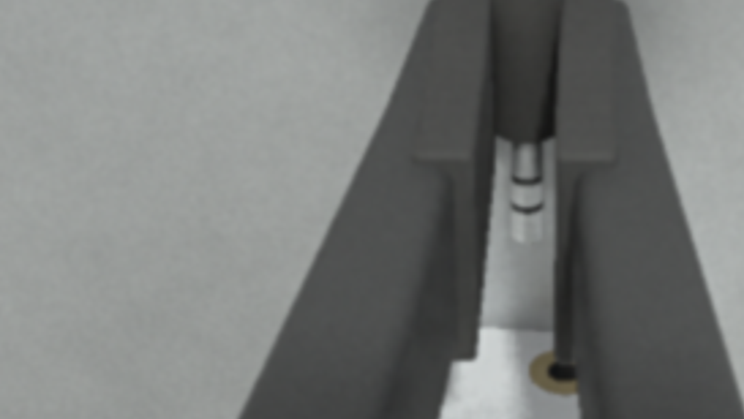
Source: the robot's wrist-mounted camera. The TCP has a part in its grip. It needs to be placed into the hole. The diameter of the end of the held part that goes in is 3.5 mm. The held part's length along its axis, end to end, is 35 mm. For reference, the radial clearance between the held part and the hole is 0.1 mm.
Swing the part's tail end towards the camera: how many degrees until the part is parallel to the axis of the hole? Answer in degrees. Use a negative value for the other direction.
+1

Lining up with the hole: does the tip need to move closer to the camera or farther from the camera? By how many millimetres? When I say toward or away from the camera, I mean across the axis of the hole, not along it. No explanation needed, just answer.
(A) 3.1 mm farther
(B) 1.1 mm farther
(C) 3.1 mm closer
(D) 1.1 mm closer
C

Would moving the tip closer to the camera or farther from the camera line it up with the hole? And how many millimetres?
closer, 3.1 mm

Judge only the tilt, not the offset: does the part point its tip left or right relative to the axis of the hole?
right

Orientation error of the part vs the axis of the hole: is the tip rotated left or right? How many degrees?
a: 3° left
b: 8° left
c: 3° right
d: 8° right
c

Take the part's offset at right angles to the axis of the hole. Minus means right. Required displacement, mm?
-4.9 mm

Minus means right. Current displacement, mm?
4.9 mm
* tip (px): (527, 237)
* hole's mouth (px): (563, 372)
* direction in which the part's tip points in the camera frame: [-0.01, 0.89, 0.45]

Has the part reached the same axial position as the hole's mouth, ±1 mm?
no
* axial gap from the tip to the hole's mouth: 15.5 mm
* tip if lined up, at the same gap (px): (572, 257)
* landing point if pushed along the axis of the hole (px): (520, 351)
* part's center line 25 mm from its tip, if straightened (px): (539, 35)
